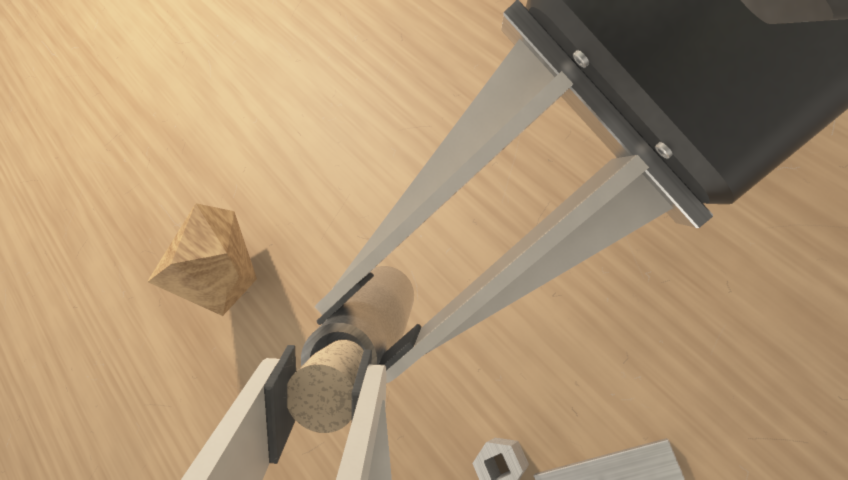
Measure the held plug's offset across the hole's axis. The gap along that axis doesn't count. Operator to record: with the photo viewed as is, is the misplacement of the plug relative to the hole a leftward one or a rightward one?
Rightward
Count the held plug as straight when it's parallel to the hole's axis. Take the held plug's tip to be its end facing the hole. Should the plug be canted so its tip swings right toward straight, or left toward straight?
Left
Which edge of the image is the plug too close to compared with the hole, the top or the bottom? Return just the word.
top
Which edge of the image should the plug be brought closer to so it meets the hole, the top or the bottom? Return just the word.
bottom
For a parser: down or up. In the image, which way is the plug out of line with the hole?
up
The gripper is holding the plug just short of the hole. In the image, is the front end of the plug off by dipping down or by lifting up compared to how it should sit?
up
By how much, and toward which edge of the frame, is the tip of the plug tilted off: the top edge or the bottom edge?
7° toward the top edge
